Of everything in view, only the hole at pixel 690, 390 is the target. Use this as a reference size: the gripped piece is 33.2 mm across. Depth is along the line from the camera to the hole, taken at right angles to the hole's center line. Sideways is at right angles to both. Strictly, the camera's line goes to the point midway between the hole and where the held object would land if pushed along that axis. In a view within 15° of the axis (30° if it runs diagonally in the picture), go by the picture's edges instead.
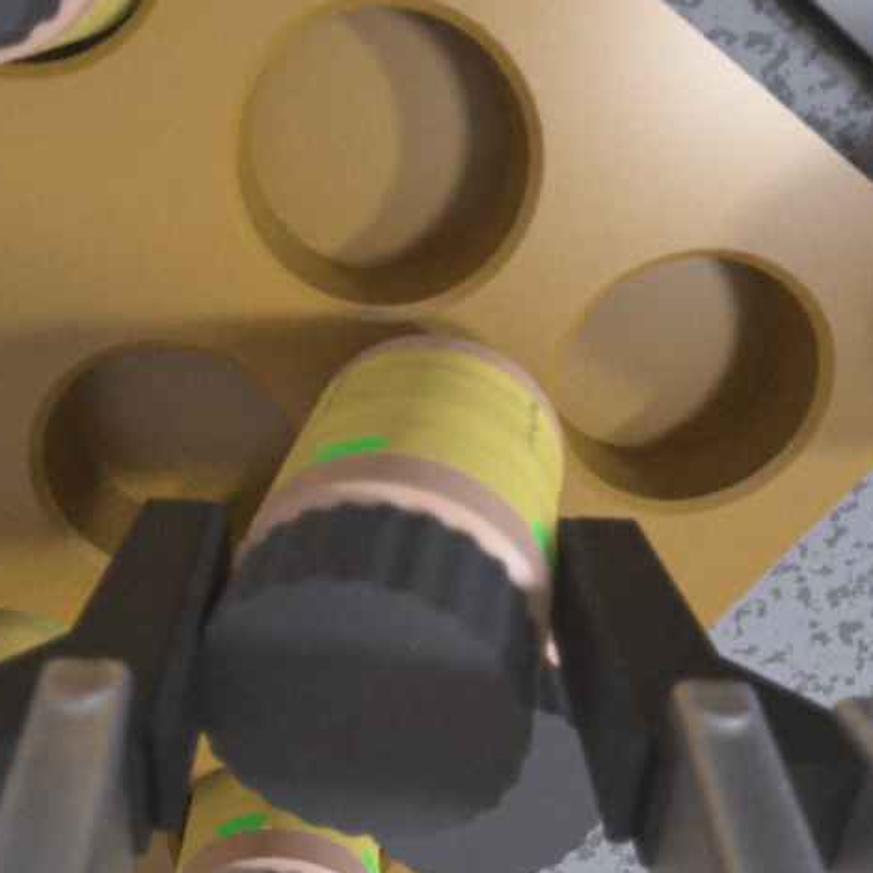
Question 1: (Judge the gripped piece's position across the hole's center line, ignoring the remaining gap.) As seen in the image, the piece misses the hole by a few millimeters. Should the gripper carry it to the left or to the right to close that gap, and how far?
To the right, 34 mm

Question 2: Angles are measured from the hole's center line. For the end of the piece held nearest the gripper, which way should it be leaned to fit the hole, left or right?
right

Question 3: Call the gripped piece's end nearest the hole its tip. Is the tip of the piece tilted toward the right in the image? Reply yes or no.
yes

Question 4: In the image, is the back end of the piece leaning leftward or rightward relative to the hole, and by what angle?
Leftward, 12°
